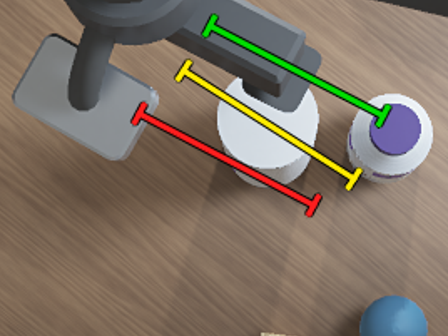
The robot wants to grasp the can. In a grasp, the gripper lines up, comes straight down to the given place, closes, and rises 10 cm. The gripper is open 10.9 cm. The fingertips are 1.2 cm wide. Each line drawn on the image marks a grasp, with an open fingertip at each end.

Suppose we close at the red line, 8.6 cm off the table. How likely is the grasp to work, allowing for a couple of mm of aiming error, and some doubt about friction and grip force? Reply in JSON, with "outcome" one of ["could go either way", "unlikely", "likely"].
{"outcome": "unlikely"}
